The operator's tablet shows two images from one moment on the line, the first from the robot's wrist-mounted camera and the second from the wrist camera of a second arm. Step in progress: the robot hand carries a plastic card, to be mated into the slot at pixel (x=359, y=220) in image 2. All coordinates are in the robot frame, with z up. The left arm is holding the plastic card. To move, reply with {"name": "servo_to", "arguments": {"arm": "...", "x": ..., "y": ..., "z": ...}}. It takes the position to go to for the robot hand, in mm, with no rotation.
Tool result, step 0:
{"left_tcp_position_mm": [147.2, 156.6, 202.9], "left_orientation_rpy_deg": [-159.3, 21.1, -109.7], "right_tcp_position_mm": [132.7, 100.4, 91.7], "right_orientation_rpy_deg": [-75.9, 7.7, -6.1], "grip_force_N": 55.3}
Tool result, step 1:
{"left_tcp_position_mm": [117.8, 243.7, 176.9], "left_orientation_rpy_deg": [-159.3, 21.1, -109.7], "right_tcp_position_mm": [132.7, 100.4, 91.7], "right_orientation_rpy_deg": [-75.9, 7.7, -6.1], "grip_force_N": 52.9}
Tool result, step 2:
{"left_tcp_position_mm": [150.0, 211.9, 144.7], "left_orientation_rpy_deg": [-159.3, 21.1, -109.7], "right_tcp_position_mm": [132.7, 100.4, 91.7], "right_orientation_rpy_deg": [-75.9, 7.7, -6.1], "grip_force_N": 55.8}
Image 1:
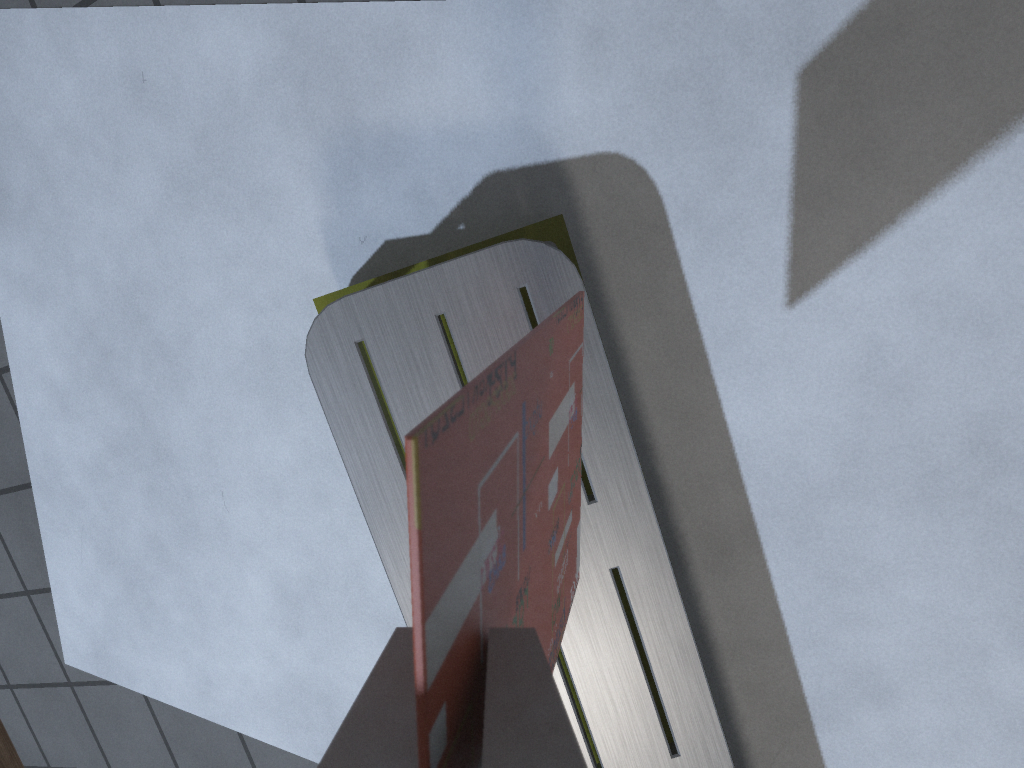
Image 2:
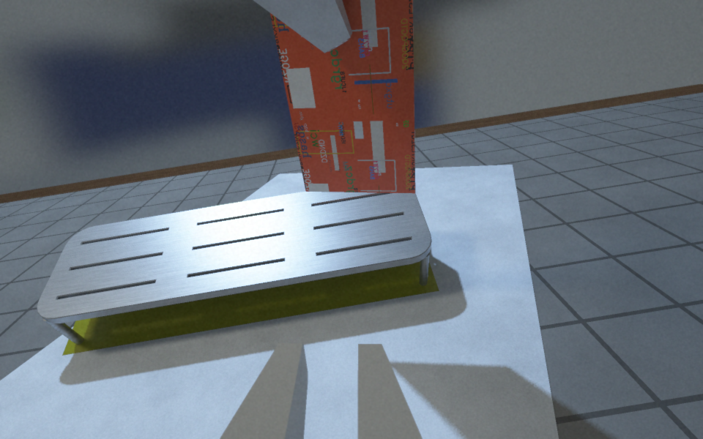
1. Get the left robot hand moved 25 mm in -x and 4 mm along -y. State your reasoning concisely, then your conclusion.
Now at [150.0, 211.9, 144.7]
Move by [-25.0, -4.0, 0.0]
x: 150.0 - 25.0 = 125.0
y: 211.9 - 4.0 = 207.9
z: 144.7 + 0.0 = 144.7
Final answer: {"name": "servo_to", "arguments": {"arm": "left", "x": 125.0, "y": 207.9, "z": 144.7}}
